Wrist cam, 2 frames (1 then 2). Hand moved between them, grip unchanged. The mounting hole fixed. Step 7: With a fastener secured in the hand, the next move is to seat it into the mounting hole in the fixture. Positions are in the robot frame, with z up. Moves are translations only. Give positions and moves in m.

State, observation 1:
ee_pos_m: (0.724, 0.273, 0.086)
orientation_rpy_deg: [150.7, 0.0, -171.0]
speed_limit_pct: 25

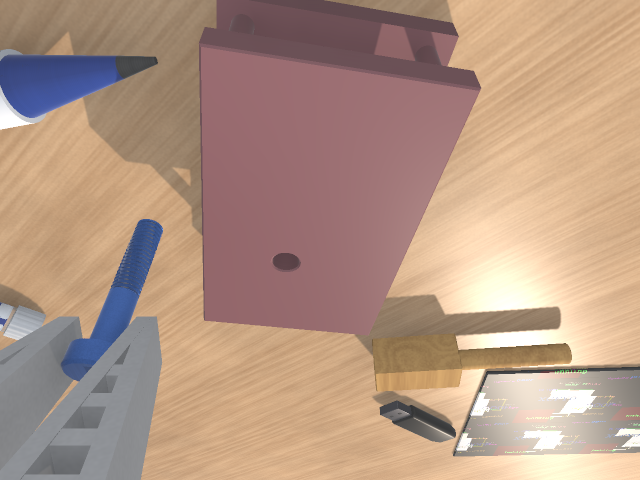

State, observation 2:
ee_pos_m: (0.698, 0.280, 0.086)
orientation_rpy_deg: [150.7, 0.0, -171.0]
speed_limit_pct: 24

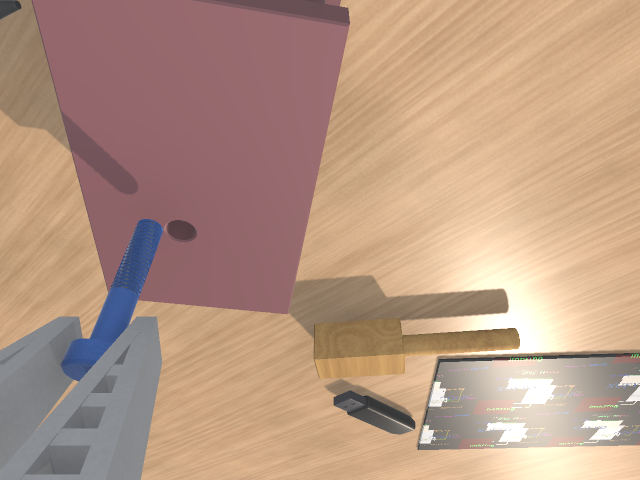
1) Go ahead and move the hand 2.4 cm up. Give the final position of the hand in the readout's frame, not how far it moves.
(0.698, 0.280, 0.110)
